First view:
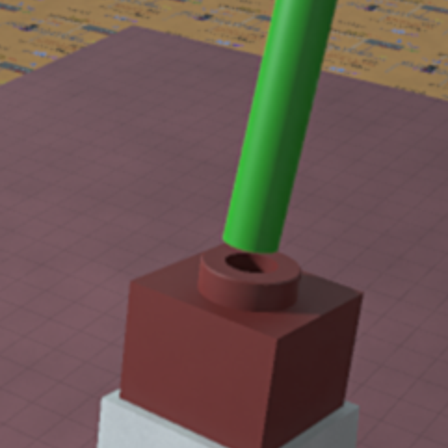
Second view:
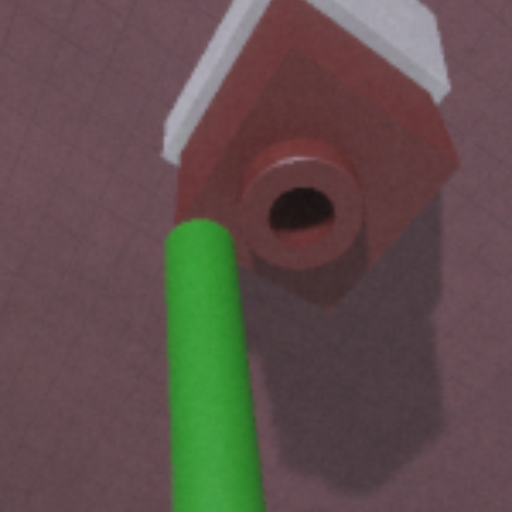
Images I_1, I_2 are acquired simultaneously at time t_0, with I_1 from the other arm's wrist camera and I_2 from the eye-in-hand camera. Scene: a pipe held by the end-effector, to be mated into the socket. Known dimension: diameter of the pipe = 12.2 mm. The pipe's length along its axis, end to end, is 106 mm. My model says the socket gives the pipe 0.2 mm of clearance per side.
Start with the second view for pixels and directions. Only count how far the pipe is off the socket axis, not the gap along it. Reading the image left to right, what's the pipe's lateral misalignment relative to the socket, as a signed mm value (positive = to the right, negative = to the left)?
-18.6 mm
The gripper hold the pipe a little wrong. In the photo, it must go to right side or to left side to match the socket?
Right side
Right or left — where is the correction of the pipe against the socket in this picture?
Right
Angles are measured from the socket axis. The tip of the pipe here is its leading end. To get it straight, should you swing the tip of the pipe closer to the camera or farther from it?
farther
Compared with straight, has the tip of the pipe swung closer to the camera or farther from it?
closer
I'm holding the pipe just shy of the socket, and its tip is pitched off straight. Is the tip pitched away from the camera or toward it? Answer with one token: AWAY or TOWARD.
TOWARD
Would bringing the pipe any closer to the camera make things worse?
Yes
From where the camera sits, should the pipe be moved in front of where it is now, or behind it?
behind
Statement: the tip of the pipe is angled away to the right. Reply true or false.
false
